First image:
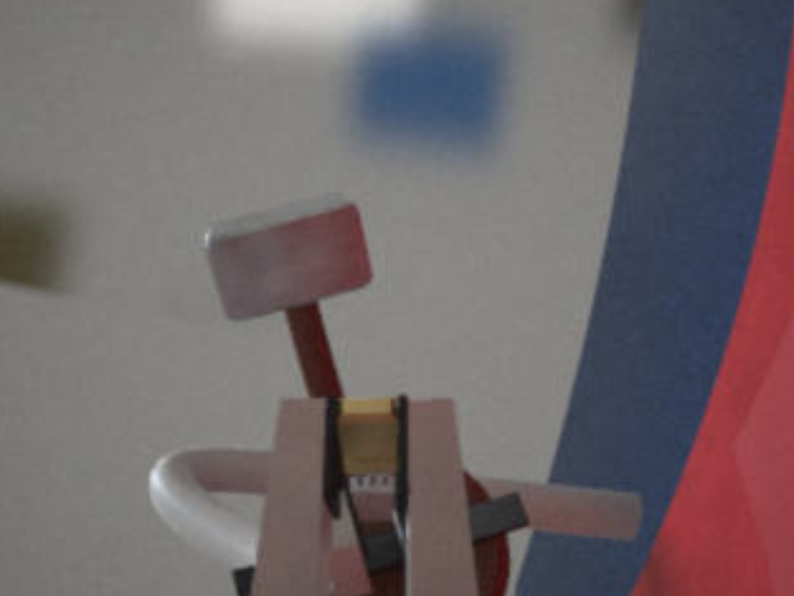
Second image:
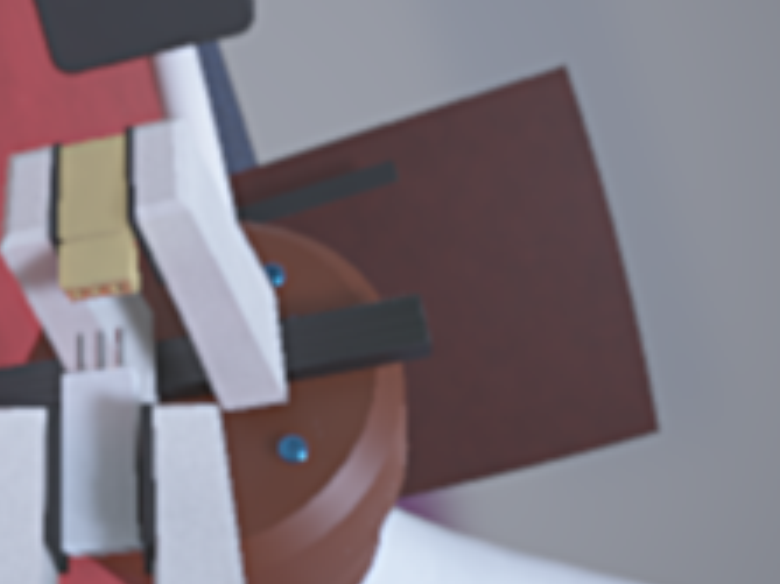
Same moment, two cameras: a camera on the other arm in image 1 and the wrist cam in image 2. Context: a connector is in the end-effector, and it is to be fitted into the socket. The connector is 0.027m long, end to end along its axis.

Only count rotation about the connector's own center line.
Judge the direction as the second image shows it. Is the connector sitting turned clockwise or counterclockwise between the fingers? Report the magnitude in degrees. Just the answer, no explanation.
counterclockwise, 14°

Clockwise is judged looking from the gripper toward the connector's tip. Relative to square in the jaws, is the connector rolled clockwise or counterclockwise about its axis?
counterclockwise

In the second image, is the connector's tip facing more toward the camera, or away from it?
away

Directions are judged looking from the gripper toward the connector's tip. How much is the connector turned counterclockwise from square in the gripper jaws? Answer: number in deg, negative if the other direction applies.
14
